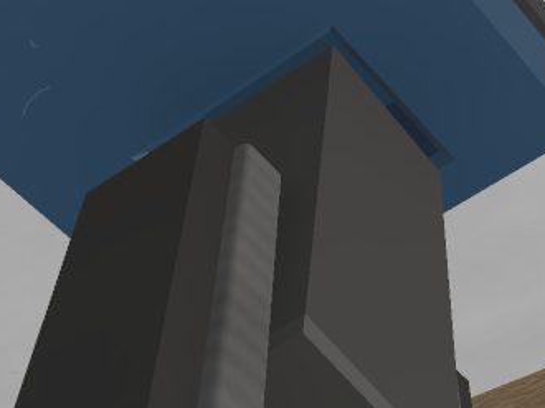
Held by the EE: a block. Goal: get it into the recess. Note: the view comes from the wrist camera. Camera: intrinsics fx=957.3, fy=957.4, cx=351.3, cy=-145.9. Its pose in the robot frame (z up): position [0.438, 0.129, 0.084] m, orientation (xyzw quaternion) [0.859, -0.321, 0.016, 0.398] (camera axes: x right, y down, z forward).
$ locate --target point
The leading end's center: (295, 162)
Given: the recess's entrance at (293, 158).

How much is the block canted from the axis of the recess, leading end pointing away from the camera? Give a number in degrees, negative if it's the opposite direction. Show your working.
If it were straight, the block would be seen about 41° from end-on
It's seen about 38° from end-on
Its back end leans 41 - 38 = 3° towards the camera, so its leading end points away from the camera
=> 3

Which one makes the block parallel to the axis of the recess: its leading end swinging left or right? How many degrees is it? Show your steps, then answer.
Leading end at (295, 162)
30 mm back along its center line: (268, 352)
If it were straight, that would be at (283, 366)
The difference has a component of 15.9 px left
At about 9.93 px/mm, that's 15.9 / 9.93 = 1.6 mm
Its back end leans asin(1.6 / 30) = 3° that way, so its leading end points right
=> Left, 3°

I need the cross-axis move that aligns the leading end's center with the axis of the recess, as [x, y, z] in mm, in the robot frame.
[-0.3, 0.0, 0.0]

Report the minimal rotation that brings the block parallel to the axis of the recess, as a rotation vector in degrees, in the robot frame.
[5, 0, 0]
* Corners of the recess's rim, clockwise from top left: (146, 158), (329, 37), (440, 157), (261, 266)
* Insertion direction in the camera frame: [-0.01, -0.39, 0.92]
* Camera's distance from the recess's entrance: 13.2 cm
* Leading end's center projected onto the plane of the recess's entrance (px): (295, 157)
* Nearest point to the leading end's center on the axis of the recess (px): (293, 163)
